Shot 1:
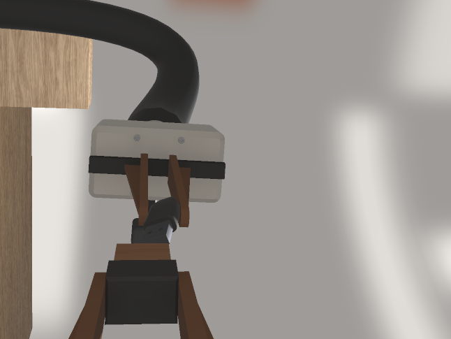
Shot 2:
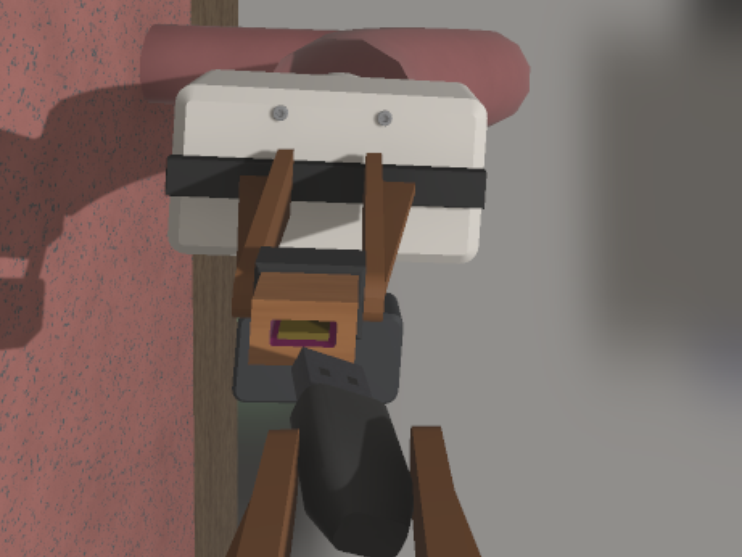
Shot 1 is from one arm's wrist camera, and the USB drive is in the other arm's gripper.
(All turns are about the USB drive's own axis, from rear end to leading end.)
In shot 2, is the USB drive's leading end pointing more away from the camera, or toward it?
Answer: Away

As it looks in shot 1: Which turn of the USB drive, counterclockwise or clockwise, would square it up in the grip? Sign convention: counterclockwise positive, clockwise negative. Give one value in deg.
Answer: -27
